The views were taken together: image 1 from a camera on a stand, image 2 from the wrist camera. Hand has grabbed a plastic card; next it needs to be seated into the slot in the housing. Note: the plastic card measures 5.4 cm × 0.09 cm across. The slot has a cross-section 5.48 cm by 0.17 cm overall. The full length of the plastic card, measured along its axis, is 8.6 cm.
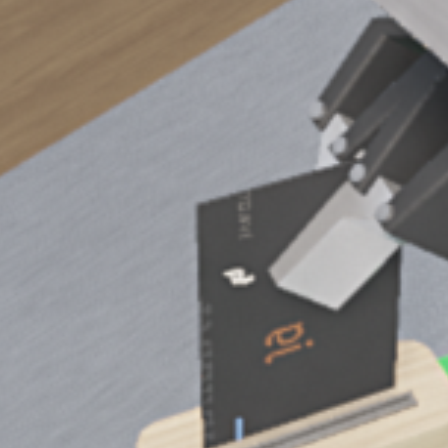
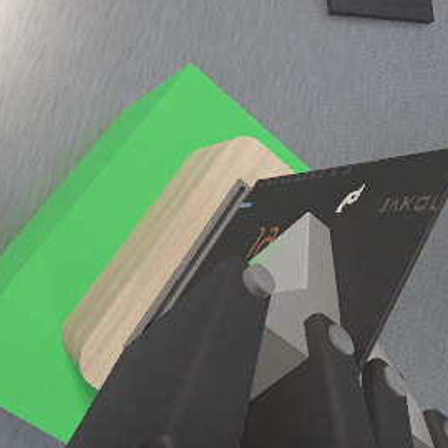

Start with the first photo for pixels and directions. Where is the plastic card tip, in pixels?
(300, 418)
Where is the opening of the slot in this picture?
(314, 430)
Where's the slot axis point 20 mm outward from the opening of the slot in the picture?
(312, 376)
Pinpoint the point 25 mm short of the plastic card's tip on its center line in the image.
(301, 351)
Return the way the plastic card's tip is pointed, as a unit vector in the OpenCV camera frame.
[-0.08, 0.83, 0.55]
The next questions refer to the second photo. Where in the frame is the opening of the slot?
(193, 261)
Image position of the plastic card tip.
(208, 255)
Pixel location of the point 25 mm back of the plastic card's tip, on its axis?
(242, 260)
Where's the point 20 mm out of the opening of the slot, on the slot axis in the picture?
(219, 267)
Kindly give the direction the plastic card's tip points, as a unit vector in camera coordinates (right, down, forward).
[-0.45, 0.14, 0.88]
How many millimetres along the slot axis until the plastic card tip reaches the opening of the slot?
5.0 mm
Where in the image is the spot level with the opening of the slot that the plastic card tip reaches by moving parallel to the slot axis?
(201, 254)
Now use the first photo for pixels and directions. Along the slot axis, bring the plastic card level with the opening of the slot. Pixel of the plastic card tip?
(301, 432)
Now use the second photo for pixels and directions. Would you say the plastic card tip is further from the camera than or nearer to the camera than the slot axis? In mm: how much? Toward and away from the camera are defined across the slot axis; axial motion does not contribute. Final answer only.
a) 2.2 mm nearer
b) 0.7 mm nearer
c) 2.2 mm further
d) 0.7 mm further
c
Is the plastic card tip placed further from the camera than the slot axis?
Yes
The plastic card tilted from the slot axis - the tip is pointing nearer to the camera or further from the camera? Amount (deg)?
2.2 degrees further
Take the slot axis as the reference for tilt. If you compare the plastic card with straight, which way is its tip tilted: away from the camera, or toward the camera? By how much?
Away from the camera, 2.2 degrees
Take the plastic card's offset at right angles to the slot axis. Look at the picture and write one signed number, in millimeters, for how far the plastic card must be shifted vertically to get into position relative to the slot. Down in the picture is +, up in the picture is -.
+2.6 mm
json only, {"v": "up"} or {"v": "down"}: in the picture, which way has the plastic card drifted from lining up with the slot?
{"v": "up"}
